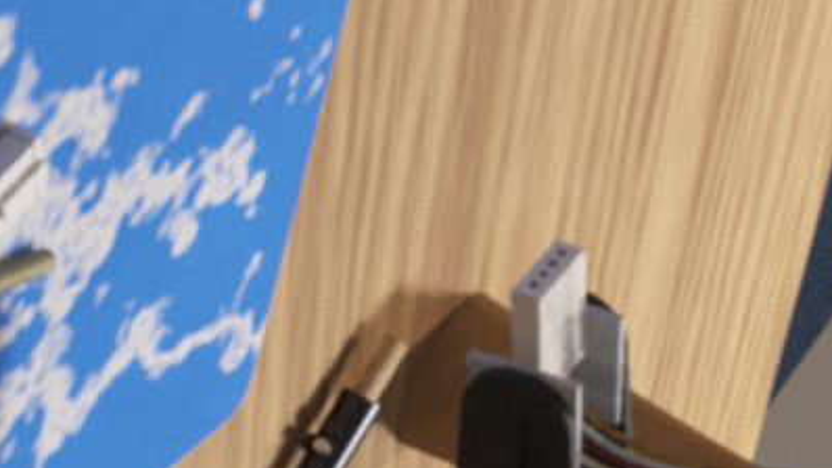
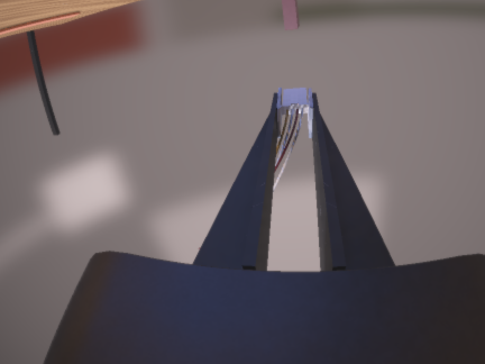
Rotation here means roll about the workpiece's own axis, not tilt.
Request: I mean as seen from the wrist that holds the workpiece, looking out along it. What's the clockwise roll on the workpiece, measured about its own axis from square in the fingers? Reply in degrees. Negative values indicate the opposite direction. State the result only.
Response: -6
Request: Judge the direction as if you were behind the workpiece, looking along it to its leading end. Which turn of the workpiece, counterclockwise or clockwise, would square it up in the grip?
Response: clockwise
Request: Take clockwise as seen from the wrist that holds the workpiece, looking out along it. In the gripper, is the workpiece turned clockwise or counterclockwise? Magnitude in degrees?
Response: counterclockwise, 6°
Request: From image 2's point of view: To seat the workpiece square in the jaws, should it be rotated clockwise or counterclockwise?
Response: clockwise
